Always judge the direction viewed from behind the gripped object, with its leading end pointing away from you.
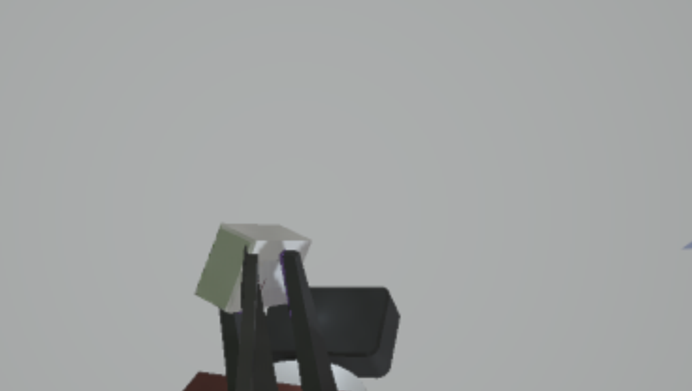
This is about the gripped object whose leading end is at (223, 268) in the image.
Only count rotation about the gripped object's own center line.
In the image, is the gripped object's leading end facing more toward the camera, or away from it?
Toward
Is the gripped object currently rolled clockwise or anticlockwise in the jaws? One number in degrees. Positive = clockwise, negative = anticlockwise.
-21
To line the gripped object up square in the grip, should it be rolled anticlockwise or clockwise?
Clockwise
